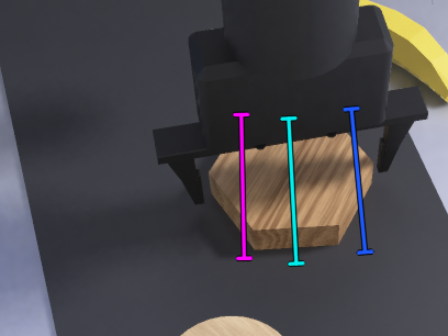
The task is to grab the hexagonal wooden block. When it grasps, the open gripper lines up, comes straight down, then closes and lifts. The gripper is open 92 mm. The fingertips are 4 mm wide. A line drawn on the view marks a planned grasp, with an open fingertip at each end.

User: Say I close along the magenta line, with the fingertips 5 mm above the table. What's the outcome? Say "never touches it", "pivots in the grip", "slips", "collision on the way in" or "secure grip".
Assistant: slips
